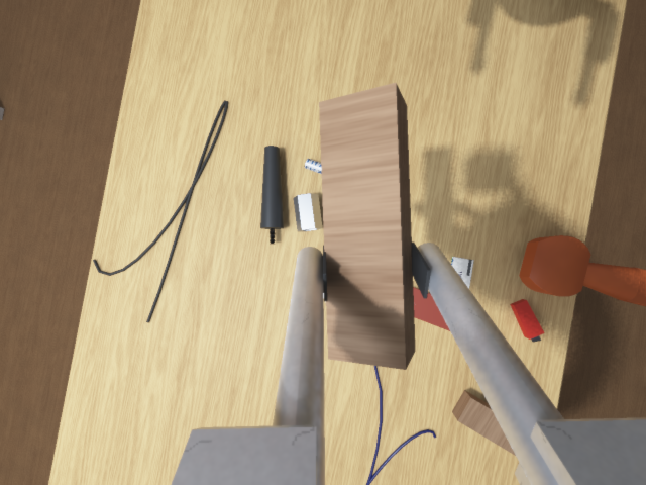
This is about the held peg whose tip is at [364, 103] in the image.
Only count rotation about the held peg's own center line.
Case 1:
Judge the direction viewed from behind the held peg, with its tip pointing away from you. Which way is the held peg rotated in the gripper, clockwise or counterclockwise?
counterclockwise
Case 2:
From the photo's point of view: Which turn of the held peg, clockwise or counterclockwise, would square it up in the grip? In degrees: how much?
25° clockwise
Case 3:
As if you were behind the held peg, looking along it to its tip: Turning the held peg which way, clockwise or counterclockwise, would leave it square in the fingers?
clockwise
